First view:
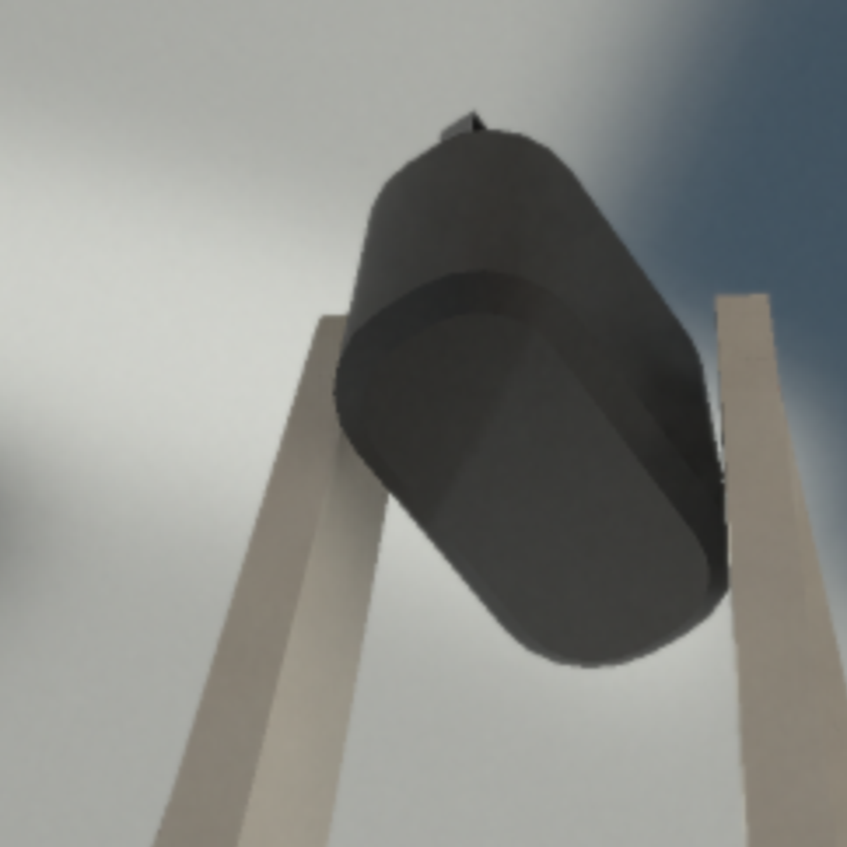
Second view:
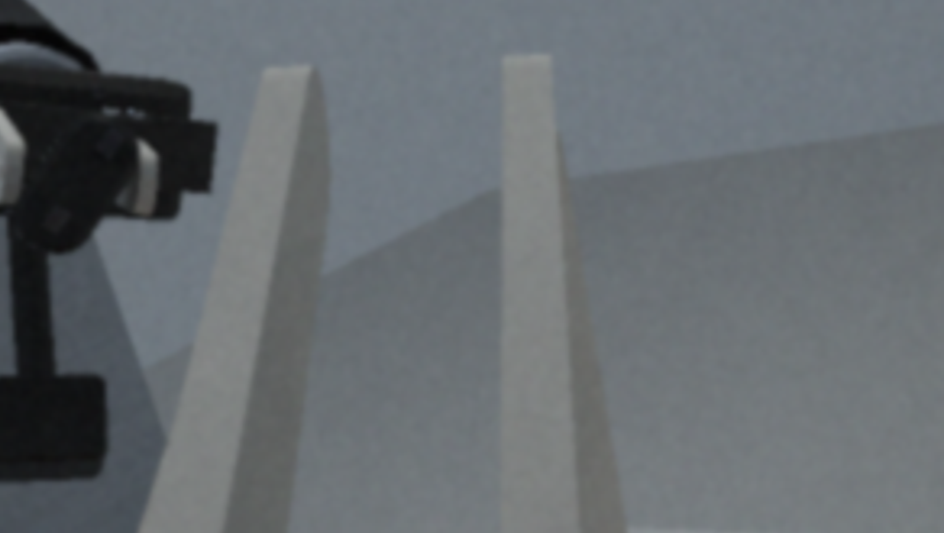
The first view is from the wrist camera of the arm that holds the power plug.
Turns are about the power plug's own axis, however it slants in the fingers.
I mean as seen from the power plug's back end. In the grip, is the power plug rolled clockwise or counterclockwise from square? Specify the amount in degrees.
29° counterclockwise
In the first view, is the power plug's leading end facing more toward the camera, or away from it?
away
